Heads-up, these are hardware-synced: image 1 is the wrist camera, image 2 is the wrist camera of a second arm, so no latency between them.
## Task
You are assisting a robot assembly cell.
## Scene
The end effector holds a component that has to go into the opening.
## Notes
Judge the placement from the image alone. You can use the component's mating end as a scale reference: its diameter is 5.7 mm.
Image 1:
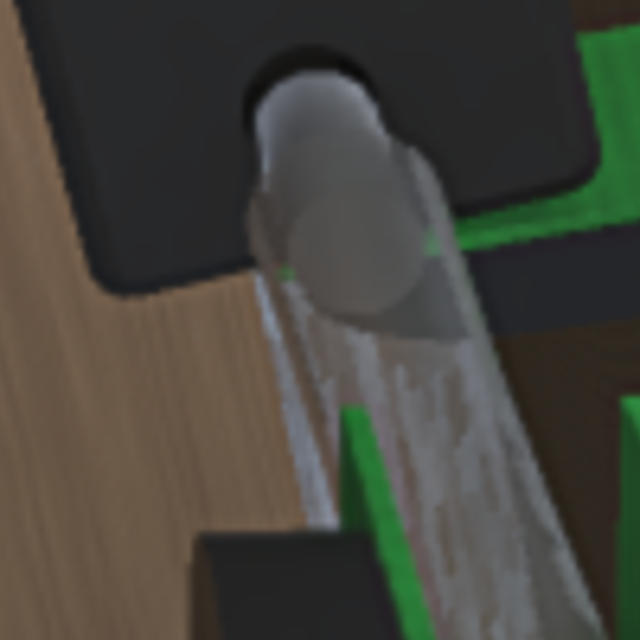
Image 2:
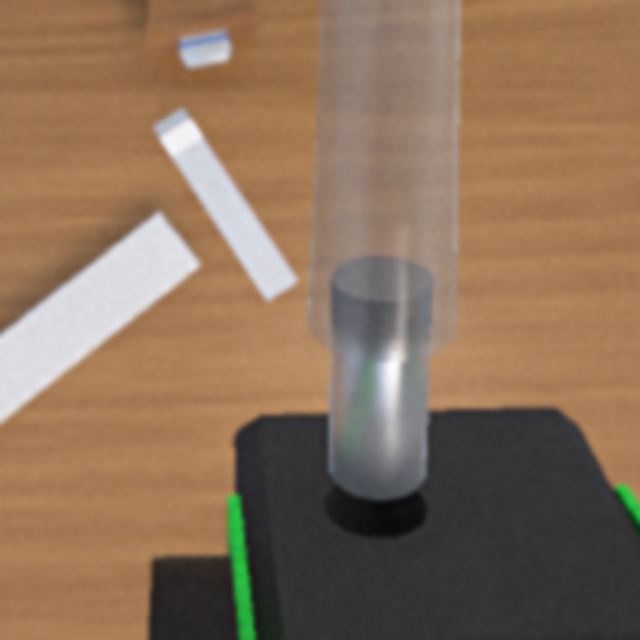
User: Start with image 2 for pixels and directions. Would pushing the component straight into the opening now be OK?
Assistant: Yes. It's lined up and straight, so slide it straight in.
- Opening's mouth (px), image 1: [309, 107]
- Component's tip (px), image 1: [316, 128]
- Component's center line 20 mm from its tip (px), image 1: [382, 329]
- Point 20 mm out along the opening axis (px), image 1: [372, 300]
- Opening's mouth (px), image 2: [375, 506]
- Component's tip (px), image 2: [376, 472]
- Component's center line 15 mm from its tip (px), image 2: [383, 246]
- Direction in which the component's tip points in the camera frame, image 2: [0.04, 0.93, 0.37]
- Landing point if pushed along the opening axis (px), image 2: [375, 506]
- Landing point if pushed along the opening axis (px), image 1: [309, 107]
